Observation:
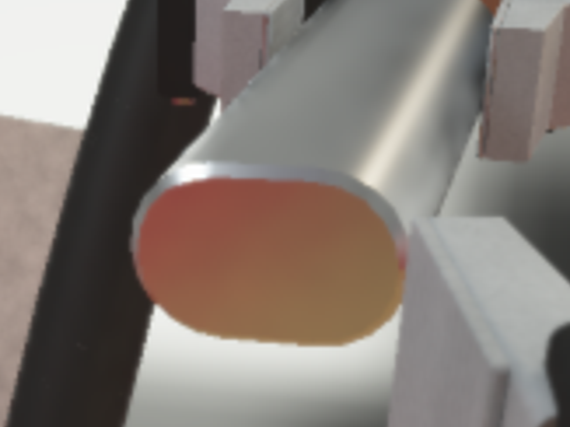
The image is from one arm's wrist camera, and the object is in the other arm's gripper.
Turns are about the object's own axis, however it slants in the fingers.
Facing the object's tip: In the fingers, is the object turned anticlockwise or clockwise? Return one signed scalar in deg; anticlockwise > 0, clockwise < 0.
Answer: 3.2

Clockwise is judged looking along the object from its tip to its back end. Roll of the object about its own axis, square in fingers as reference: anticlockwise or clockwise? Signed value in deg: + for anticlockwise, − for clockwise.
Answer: 3.2
